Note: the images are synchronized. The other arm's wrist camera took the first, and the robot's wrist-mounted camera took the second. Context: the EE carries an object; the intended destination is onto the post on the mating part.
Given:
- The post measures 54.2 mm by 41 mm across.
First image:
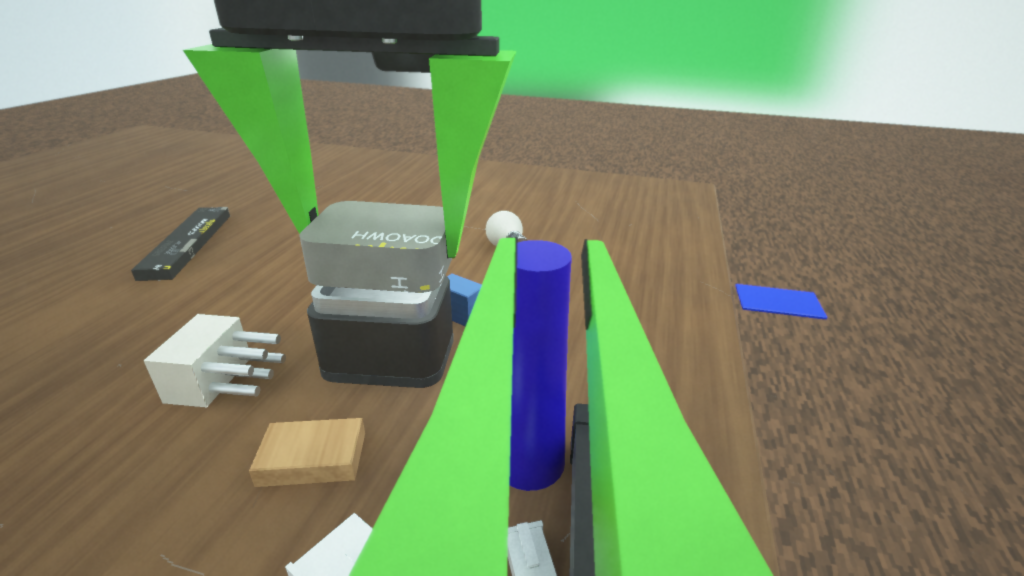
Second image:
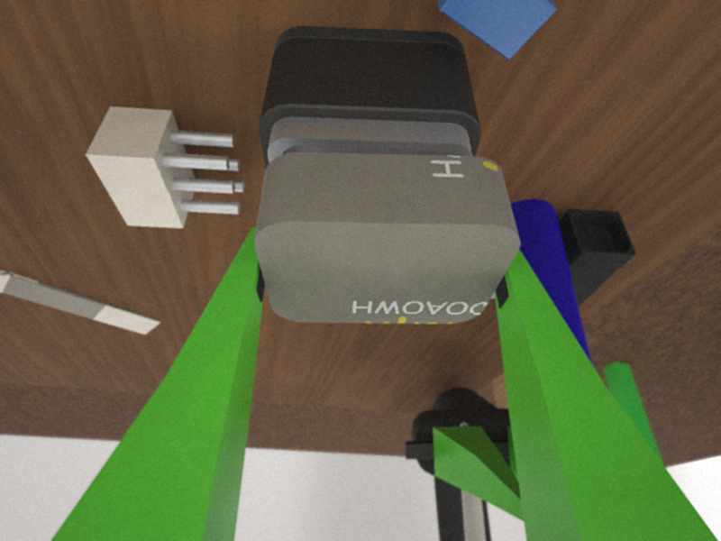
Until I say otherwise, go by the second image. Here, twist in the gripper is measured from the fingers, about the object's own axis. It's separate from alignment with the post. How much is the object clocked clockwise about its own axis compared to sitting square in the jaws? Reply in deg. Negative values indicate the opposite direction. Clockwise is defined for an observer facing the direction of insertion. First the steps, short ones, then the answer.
Across its leading end, its midline runs from (272, 215) to (485, 219)
Square in the fingers, that would run from (272, 215) to (485, 219)
So it's rolled about 0°
So: 0
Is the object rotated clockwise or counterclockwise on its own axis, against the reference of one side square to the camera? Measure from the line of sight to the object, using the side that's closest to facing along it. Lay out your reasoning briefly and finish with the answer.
Across its leading end, its midline runs from (272, 215) to (485, 219)
Square to the camera, that would run from (274, 222) to (488, 212)
So it's rolled about 6° clockwise
So: clockwise
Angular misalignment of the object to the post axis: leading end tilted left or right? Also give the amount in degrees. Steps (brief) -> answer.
Leading end at (380, 217)
20 mm back along its center line: (382, 277)
If it were straight, that would be at (381, 277)
The difference has a component of 1.4 px right
At about 3.88 px/mm, that's 1.4 / 3.88 = 0.4 mm
Its back end leans asin(0.4 / 20) = 1° that way, so its leading end points left
So: 1° left
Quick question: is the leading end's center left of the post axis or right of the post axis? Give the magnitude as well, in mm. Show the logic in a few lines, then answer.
Leading end at (380, 217), post at (367, 196)
Gap along the axis ≈ 7.9 mm
Pushed straight on, it lands at (379, 196)
Its miss has a component of 12.0 px right
Scale that way ≈ 3.42 px/mm
Offset = 12.0 / 3.42 = 3.5 mm
So: 3.5 mm right
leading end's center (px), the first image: (385, 264)
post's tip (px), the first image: (379, 278)
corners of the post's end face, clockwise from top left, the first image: (340, 256), (444, 261), (425, 304), (306, 297)
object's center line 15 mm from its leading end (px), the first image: (382, 235)
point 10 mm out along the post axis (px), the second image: (367, 223)
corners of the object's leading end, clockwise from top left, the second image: (259, 150), (512, 156), (465, 265), (282, 263)
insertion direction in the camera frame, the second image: [0.01, -0.84, 0.55]
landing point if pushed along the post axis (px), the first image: (387, 278)
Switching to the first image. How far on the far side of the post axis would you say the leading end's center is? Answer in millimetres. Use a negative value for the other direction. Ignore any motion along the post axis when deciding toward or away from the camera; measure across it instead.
-1.2
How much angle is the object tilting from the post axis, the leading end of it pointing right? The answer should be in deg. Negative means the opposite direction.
-1
